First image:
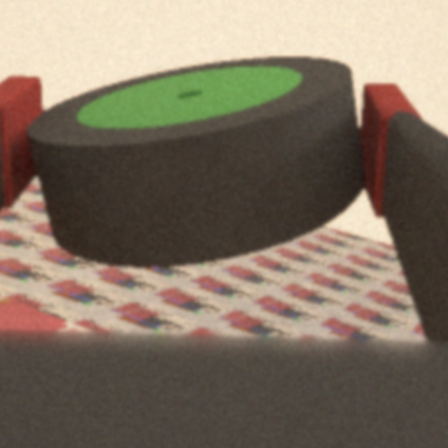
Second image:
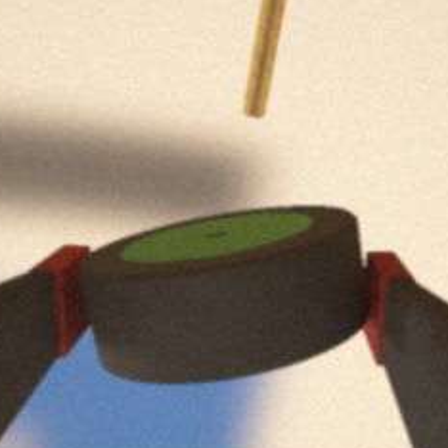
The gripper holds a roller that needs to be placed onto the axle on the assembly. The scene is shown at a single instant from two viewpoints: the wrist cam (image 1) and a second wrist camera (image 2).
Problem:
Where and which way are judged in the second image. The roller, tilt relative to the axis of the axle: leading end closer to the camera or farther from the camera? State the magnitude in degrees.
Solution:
10 deg farther
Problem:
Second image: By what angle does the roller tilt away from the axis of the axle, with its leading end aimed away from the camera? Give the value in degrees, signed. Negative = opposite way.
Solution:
10
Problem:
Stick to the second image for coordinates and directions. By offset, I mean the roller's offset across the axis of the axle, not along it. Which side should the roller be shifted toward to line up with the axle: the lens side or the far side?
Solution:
the lens side
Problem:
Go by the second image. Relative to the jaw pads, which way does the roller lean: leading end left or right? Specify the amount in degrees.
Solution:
10 deg left
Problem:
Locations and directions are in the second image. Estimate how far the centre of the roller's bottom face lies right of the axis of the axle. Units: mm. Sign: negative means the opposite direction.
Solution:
-2.8
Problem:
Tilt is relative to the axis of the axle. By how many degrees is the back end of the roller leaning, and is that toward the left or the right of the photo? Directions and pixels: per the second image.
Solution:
20°, toward the right.
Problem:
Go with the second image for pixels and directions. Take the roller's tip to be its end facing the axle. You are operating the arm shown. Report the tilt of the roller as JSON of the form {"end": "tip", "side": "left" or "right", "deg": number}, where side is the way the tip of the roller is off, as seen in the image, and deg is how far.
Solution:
{"end": "tip", "side": "left", "deg": 20}
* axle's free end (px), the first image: (166, 336)
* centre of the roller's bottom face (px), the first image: (208, 201)
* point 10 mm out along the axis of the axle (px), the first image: (176, 280)
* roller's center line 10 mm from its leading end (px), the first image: (198, 145)
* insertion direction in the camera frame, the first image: [-0.19, 0.97, 0.14]
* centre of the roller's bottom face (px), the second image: (216, 235)
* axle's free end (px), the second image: (253, 115)
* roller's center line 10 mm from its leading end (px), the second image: (225, 285)
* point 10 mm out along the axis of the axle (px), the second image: (243, 172)
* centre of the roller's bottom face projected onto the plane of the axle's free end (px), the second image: (238, 108)
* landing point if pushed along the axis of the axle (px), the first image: (183, 333)
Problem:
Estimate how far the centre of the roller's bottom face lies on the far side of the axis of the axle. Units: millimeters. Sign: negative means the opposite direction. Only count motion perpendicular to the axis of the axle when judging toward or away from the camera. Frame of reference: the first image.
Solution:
3.2
